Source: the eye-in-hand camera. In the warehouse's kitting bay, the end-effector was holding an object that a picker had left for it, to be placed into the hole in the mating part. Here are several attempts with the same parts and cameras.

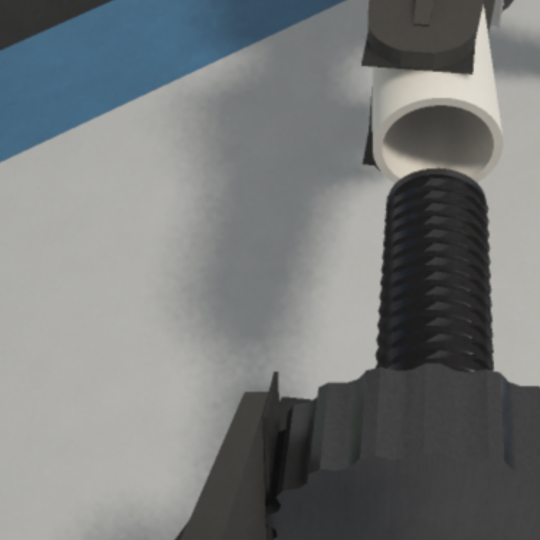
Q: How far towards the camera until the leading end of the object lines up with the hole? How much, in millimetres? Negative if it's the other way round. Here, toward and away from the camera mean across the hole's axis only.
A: 7.6

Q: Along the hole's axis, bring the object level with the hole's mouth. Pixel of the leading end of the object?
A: (434, 177)

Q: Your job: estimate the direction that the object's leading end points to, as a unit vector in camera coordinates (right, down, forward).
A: [0.04, -0.73, 0.68]

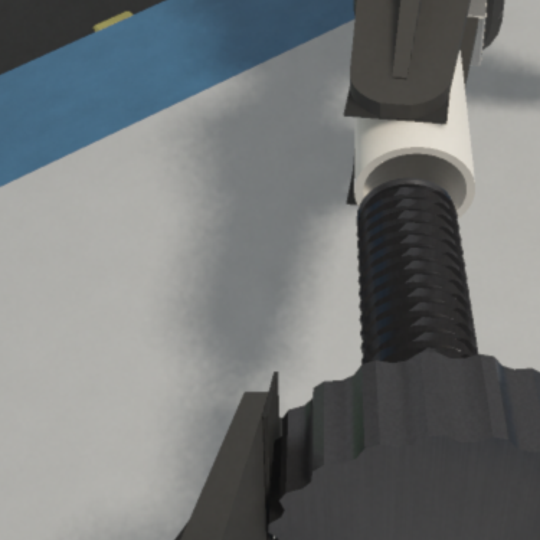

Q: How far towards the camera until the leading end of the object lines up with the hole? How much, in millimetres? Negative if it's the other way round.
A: -4.9

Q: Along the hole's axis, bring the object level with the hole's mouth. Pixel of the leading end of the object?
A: (404, 175)

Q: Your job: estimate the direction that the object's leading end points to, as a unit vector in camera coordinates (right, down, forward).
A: [-0.05, -0.68, 0.73]

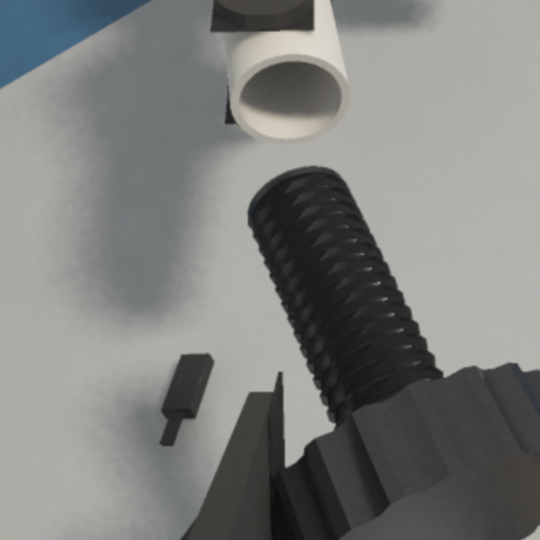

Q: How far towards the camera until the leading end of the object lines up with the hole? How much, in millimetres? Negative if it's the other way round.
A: -3.1

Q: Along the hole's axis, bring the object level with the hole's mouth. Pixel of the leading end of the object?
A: (279, 91)

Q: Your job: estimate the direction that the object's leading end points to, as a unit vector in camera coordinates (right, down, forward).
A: [-0.39, -0.74, 0.55]

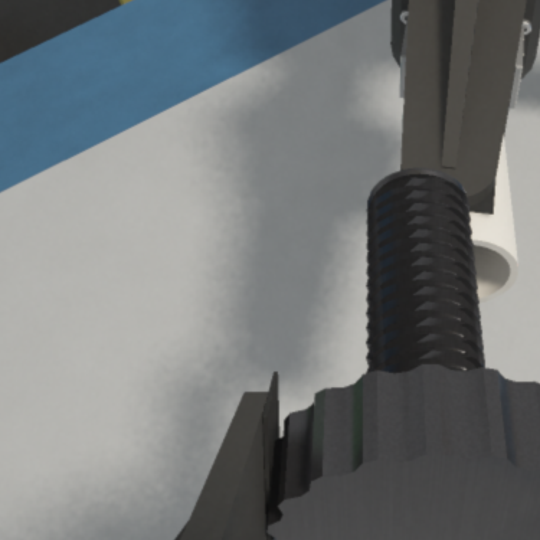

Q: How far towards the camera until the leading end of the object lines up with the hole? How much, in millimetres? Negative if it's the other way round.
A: -29.7

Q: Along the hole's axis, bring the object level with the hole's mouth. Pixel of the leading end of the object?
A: (417, 187)

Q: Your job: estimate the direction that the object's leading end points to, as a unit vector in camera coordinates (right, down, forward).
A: [-0.02, -0.73, 0.68]

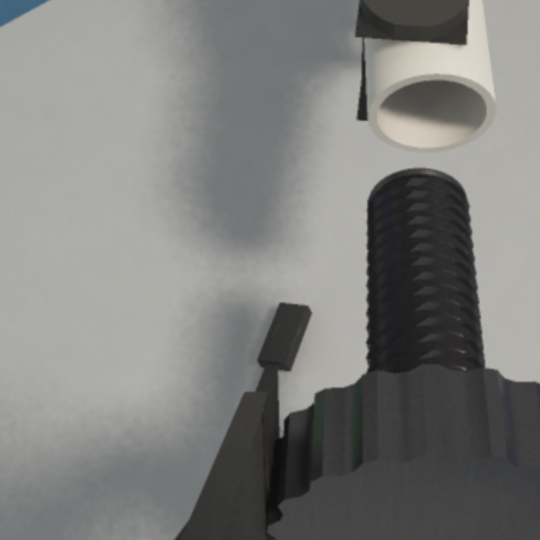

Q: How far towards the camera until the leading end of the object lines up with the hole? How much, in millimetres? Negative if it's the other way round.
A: 6.6

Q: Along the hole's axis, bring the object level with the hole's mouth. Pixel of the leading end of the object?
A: (412, 137)

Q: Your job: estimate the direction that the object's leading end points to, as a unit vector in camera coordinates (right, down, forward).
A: [-0.02, -0.73, 0.68]

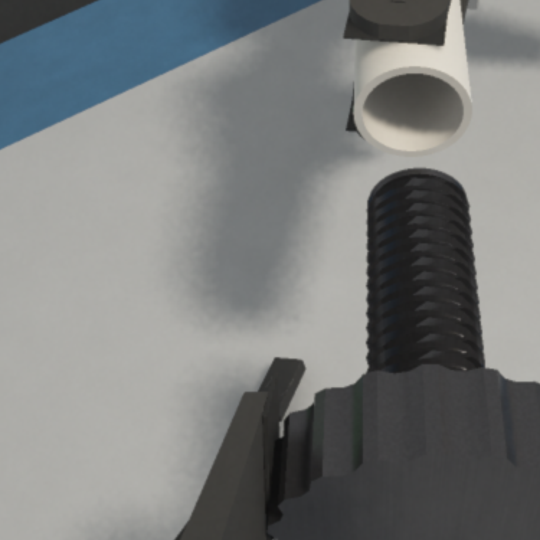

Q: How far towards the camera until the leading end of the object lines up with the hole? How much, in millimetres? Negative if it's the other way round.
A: 0.0

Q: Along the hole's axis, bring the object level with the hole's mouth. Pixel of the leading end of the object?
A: (413, 113)

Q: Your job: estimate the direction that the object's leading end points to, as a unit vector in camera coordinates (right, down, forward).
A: [-0.02, -0.73, 0.68]

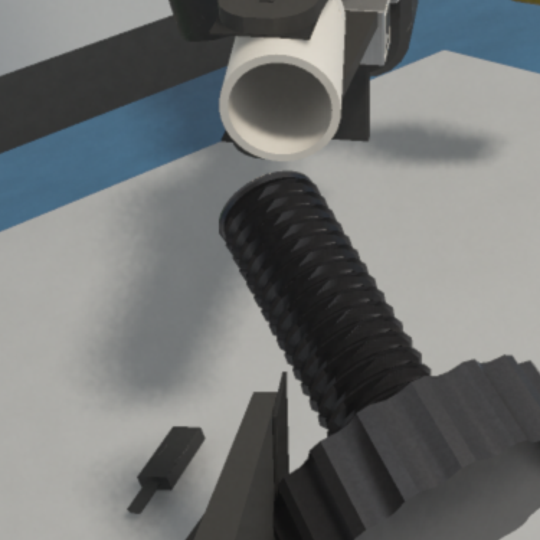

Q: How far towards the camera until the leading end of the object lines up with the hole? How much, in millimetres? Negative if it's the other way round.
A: 4.2

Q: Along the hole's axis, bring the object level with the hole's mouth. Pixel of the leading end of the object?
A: (278, 127)

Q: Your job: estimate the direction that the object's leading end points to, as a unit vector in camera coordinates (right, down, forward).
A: [-0.47, -0.71, 0.52]

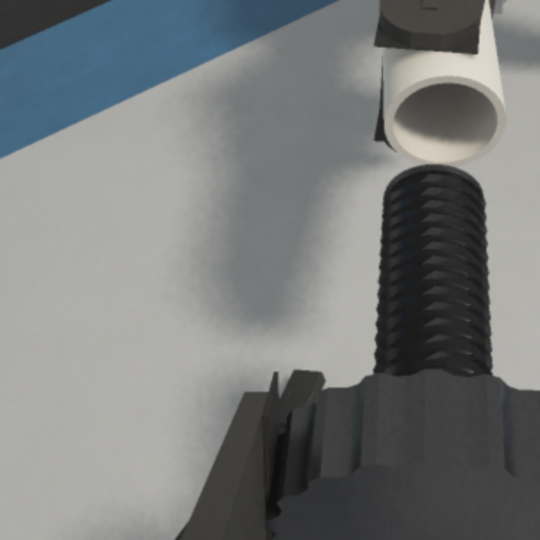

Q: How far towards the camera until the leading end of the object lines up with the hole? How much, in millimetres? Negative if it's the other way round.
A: 0.7

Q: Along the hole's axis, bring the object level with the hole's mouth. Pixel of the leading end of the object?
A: (429, 128)

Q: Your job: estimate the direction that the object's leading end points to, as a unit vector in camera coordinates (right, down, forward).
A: [0.03, -0.75, 0.66]
